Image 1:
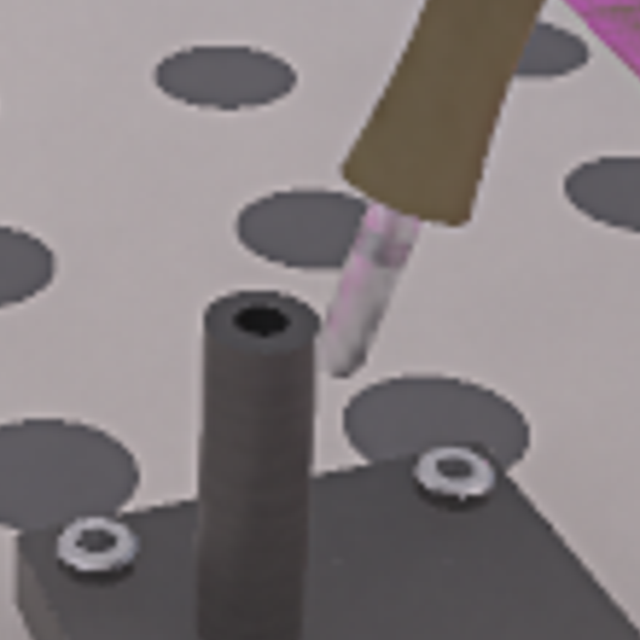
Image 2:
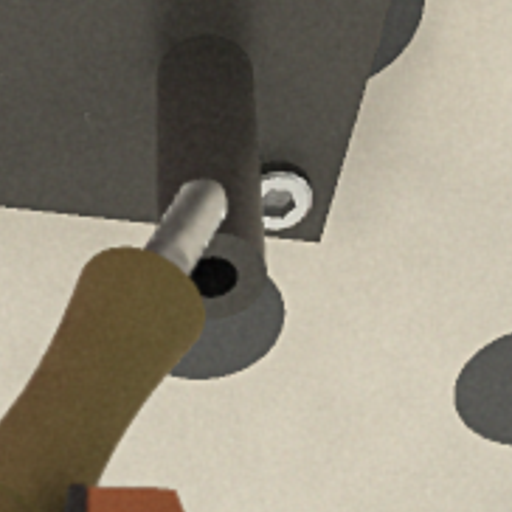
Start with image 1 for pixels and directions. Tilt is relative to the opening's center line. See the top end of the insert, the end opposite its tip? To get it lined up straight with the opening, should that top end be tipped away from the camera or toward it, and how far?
Toward the camera, 11.5 degrees.

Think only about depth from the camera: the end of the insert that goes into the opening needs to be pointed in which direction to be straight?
Away from the camera

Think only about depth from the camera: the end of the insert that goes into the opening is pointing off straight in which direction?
Toward the camera

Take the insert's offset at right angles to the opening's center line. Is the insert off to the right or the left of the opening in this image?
The right

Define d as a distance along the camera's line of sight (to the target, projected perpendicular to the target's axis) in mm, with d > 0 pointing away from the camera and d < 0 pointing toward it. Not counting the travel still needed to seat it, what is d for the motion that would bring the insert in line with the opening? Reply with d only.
6.8

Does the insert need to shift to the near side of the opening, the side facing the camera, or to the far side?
far

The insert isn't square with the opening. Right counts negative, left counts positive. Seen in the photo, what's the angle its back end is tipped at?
-17.6°
